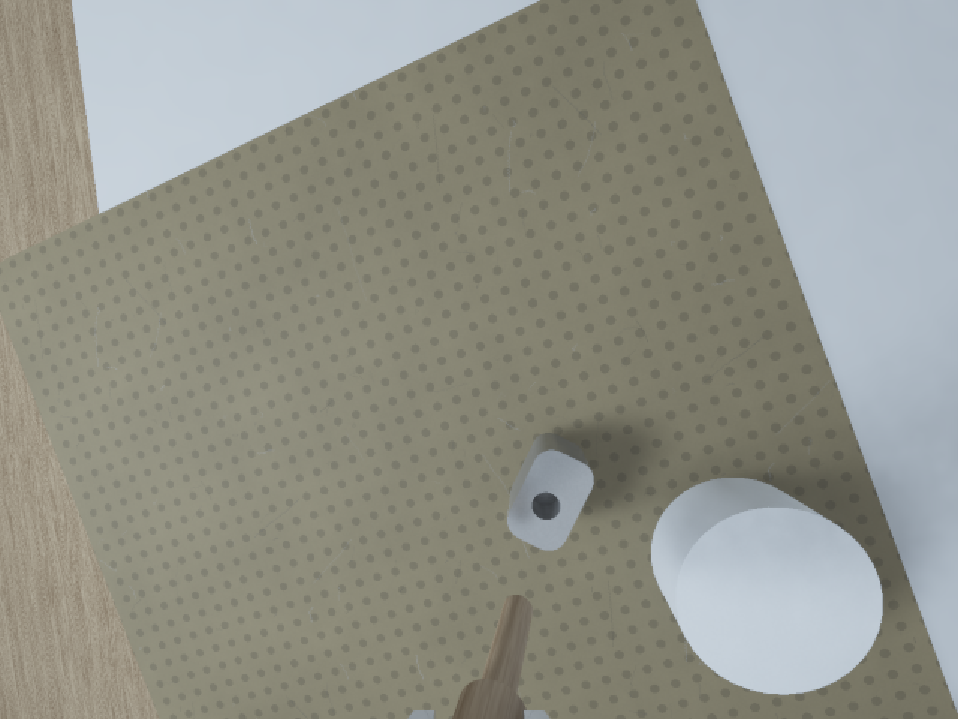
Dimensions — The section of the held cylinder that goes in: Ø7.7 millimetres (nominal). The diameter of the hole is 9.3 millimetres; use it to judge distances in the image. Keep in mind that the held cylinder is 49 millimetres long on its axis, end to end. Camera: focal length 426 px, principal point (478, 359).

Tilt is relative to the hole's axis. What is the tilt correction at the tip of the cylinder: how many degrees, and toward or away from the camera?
3.8° away from the camera
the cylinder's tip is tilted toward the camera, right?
yes
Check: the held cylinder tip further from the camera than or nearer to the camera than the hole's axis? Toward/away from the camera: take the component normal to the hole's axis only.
Further
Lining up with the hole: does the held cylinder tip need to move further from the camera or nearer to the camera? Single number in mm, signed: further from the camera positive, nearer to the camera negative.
-15.1
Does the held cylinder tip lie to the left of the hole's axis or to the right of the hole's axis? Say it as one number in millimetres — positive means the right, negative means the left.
-8.6
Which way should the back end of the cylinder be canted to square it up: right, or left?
It should be canted right.
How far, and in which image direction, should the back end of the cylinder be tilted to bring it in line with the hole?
8.3° to the right
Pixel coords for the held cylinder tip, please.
(518, 608)
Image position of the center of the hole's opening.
(546, 506)
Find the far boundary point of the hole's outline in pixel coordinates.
(546, 520)
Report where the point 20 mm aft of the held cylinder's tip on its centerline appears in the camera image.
(502, 671)
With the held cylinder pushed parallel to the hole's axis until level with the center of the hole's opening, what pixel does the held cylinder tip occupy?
(520, 550)
